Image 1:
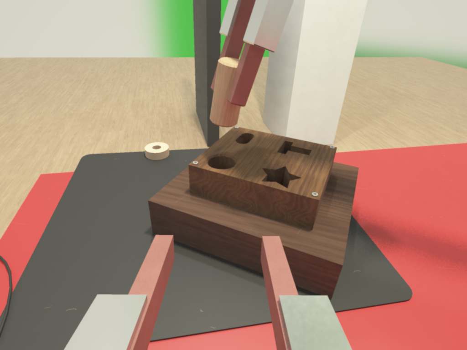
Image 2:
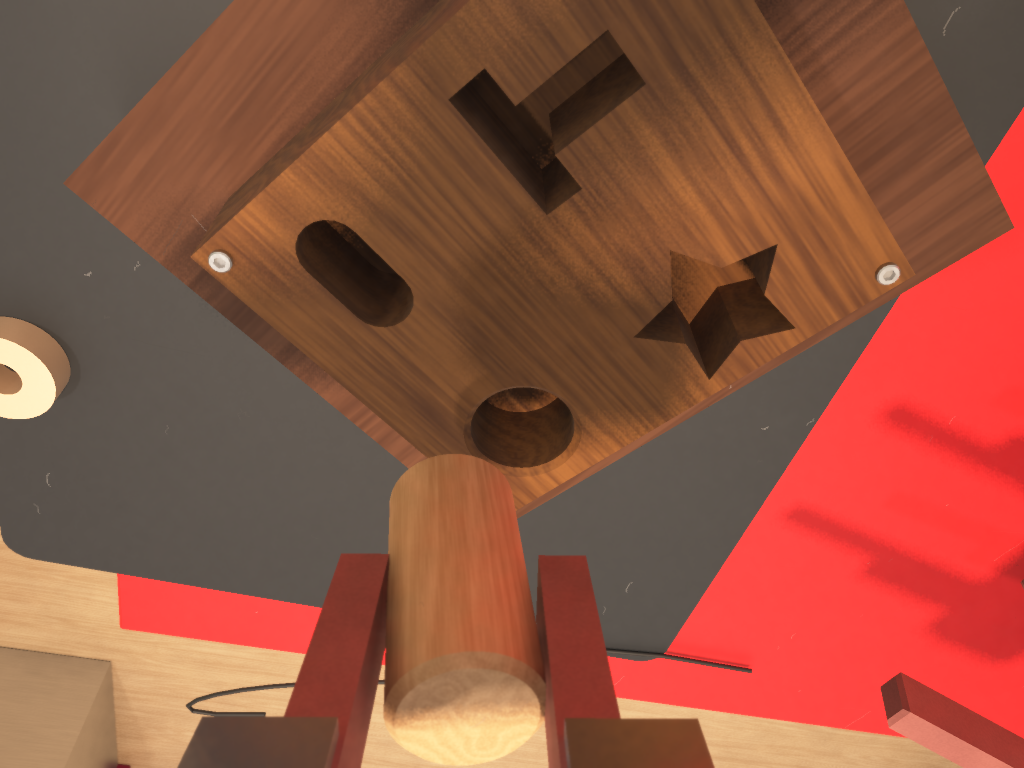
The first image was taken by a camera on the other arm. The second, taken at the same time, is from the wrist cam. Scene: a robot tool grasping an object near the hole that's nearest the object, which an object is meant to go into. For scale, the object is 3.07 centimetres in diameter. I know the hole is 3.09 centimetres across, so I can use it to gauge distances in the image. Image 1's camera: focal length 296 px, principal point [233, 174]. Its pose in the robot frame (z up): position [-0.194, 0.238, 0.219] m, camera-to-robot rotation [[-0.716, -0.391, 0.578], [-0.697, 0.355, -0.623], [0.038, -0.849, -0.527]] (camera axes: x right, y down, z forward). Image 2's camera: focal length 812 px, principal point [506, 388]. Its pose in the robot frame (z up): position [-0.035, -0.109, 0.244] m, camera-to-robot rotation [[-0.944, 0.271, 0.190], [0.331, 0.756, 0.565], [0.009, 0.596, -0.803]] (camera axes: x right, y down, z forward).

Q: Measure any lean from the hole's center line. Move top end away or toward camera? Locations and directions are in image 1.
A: away
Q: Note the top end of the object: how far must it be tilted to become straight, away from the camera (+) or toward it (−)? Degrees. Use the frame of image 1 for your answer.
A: 2°
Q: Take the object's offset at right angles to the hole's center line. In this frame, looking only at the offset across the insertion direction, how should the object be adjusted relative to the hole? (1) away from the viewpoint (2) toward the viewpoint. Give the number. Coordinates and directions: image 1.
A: 2
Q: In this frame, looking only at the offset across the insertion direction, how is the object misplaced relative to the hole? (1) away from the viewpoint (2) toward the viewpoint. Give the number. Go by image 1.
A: 1
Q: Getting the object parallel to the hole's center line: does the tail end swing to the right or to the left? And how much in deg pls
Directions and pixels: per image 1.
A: 8 deg left
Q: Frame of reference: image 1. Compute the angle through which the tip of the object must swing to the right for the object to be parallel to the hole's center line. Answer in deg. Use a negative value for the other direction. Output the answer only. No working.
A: 8
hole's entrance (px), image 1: [221, 161]
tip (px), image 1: [223, 121]
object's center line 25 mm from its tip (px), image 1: [227, 100]
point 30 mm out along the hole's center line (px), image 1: [222, 136]
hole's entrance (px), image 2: [522, 433]
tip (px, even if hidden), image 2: [451, 499]
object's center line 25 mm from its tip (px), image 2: [456, 568]
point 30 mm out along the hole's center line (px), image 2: [525, 505]
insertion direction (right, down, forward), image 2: [-0.01, -0.60, 0.80]
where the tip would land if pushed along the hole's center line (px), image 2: [457, 407]
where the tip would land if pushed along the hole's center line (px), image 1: [222, 152]
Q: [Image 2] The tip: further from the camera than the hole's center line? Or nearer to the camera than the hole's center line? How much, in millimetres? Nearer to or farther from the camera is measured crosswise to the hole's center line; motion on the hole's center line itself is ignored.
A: 9 mm nearer
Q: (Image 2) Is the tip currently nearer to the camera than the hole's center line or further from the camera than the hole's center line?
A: nearer
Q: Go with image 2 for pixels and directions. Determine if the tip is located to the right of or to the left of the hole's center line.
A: left
